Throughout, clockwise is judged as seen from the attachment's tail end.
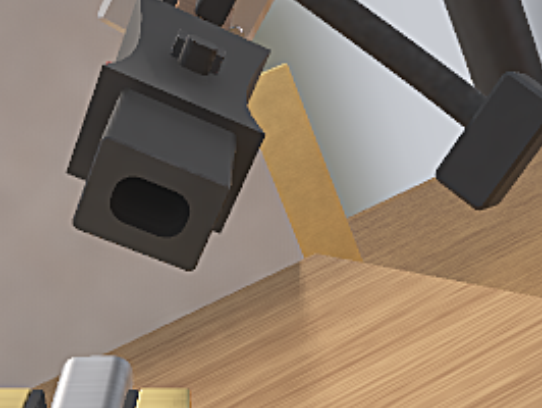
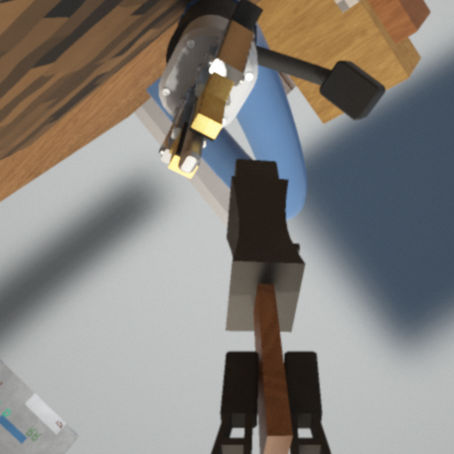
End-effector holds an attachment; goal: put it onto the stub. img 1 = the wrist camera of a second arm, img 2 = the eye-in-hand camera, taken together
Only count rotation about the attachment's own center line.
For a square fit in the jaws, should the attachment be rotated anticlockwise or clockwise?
anticlockwise
